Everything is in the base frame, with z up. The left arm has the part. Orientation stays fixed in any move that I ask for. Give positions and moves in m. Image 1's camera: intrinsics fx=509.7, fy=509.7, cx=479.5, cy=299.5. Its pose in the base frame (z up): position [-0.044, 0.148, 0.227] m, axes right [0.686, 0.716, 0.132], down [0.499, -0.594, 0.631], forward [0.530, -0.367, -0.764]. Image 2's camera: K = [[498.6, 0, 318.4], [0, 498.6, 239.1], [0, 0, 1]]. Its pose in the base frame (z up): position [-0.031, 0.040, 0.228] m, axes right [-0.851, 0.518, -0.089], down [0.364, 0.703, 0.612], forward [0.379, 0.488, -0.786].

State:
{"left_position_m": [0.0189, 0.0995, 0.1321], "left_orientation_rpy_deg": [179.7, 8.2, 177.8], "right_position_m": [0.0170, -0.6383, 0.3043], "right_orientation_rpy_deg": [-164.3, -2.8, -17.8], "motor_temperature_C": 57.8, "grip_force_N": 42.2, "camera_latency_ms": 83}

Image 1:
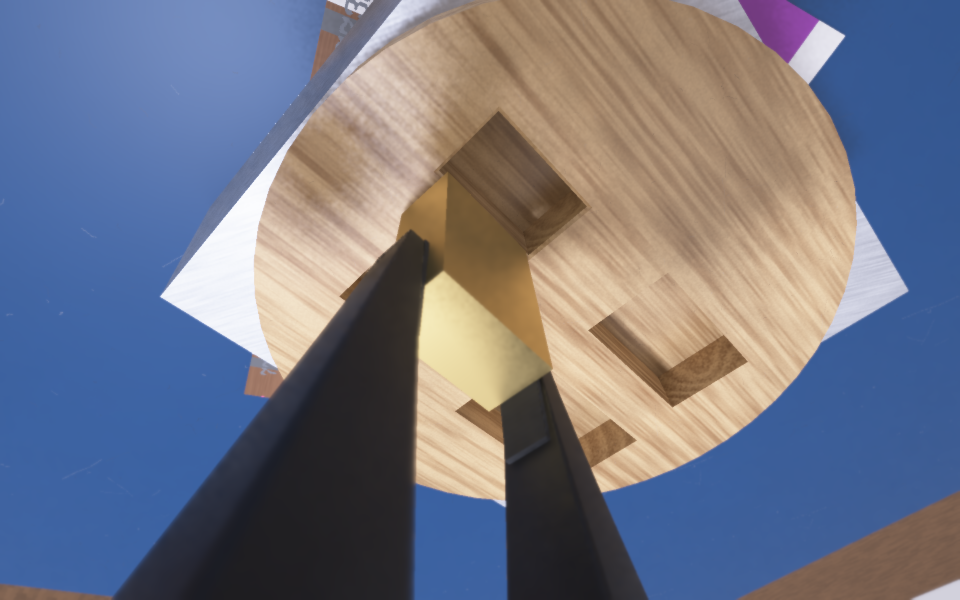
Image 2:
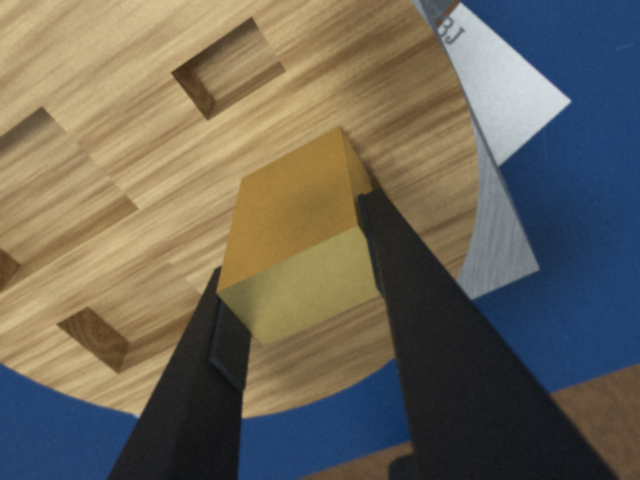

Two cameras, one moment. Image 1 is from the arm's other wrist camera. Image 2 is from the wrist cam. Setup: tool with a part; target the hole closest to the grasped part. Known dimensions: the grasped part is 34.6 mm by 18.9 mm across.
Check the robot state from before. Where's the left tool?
[0.0189, 0.0995, 0.1321]
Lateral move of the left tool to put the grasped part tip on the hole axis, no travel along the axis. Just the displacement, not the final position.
[0.0012, 0.0194, 0.0002]
